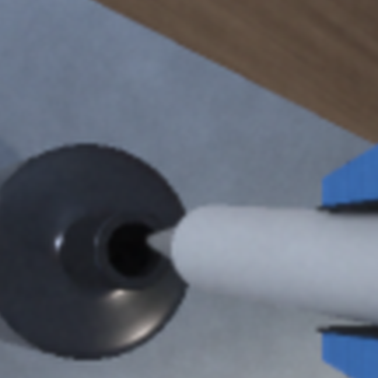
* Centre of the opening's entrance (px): (134, 250)
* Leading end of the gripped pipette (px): (153, 240)
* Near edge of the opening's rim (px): (106, 251)
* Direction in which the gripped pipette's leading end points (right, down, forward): [-0.47, -0.06, 0.88]
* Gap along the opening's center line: 8.6 mm
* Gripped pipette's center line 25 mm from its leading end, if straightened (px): (201, 237)

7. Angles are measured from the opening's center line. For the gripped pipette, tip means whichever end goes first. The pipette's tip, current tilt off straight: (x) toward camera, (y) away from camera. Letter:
x

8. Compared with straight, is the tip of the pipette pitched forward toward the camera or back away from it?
The tip is pitched forward toward the camera.

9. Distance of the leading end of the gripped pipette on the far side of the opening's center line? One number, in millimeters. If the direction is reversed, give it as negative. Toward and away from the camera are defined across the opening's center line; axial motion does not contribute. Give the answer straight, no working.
0.8

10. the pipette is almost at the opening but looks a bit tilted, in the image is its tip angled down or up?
its tip is angled up.

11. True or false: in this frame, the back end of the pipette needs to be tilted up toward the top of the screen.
True
